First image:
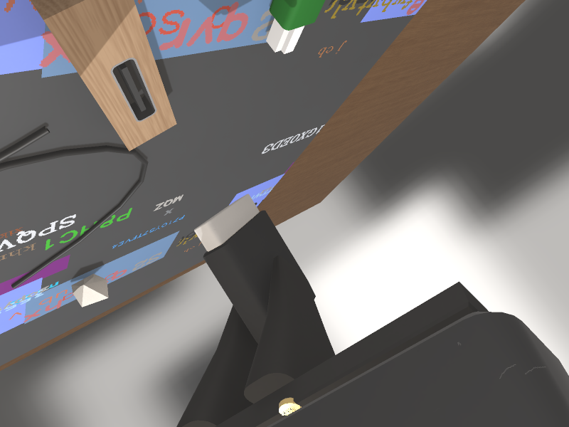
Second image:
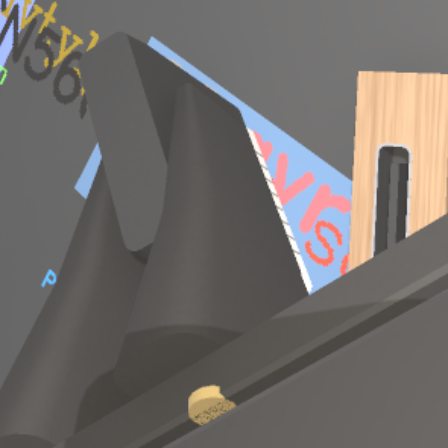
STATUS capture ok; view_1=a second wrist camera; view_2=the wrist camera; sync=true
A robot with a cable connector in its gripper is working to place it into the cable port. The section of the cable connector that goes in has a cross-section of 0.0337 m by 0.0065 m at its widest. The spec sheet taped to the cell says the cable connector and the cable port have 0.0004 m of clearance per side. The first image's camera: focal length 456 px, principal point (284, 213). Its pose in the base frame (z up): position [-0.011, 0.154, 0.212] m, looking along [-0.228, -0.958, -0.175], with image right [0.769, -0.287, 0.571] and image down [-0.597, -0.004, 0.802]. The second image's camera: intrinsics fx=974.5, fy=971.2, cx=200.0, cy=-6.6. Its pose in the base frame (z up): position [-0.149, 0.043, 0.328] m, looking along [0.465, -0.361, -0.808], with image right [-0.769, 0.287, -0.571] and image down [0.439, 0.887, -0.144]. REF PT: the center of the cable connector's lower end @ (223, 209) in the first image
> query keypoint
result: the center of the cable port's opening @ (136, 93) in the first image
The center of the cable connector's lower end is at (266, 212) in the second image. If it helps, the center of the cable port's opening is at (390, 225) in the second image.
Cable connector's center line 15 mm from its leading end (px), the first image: (247, 248)
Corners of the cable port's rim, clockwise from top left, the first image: (111, 68), (132, 57), (155, 112), (138, 121)
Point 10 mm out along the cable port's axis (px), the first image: (151, 115)
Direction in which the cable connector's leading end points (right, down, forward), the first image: [-0.51, -0.85, -0.11]
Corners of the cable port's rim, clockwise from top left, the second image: (379, 145), (409, 147), (402, 309), (371, 303)
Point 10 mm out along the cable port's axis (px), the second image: (371, 227)
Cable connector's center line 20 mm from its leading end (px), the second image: (210, 181)
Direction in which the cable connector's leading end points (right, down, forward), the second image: [0.51, 0.43, 0.75]
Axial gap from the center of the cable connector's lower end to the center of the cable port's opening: 48.9 mm
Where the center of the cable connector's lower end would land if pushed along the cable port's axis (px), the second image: (380, 204)
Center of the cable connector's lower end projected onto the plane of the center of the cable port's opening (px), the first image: (145, 95)

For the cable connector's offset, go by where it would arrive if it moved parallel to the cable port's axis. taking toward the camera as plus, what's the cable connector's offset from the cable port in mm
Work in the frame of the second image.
-1.6 mm

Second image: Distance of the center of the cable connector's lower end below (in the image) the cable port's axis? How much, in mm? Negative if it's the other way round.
-4.8

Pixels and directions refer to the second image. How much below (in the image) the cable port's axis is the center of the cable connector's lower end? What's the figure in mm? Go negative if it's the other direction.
-4.8

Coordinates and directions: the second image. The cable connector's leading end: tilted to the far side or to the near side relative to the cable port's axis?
Far side

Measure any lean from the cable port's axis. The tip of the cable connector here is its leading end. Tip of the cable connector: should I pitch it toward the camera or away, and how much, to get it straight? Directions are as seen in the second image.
Toward, 4°

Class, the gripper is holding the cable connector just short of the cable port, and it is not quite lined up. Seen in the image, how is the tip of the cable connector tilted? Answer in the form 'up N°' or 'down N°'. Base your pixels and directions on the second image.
down 16°

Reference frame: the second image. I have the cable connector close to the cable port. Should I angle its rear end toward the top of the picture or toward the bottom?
Bottom

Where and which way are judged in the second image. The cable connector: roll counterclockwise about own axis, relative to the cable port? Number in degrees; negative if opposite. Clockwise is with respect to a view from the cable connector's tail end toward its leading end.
35

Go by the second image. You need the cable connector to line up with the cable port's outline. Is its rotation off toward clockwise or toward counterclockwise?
It's off toward counterclockwise.
